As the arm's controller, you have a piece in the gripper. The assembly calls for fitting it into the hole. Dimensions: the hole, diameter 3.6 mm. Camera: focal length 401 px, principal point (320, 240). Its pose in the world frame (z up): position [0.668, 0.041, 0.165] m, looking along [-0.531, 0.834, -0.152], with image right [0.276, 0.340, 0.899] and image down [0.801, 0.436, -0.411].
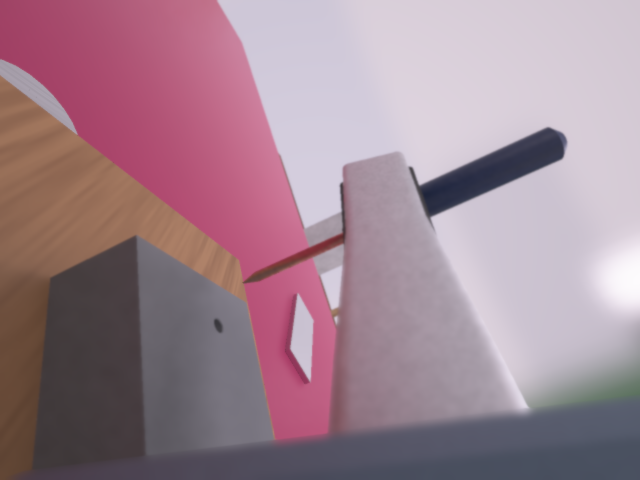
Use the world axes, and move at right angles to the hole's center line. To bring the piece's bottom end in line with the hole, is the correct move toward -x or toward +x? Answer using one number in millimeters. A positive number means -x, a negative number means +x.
-10
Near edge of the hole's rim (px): (215, 327)

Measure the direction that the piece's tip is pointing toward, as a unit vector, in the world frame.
[0.00, -0.01, -1.00]
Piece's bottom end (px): (243, 282)

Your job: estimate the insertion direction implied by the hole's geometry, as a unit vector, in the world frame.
[0.00, 0.00, -1.00]

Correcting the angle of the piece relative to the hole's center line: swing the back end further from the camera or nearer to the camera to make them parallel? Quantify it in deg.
0 degrees
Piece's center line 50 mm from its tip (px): (425, 201)
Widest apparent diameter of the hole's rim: 15 px
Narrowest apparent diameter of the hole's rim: 7 px

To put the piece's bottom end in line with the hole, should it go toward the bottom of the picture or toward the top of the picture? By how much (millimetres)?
Down, 7 mm

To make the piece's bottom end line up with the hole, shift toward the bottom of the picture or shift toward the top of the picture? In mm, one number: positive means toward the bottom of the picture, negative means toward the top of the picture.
7

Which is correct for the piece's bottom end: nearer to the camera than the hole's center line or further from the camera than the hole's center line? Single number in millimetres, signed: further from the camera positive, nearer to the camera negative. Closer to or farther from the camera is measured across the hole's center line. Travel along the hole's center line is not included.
8

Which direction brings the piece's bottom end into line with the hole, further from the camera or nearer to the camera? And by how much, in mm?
Nearer, 8 mm
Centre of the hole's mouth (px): (218, 325)
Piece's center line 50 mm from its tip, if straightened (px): (425, 200)
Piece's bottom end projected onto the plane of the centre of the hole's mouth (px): (221, 292)
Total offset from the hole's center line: 11 mm
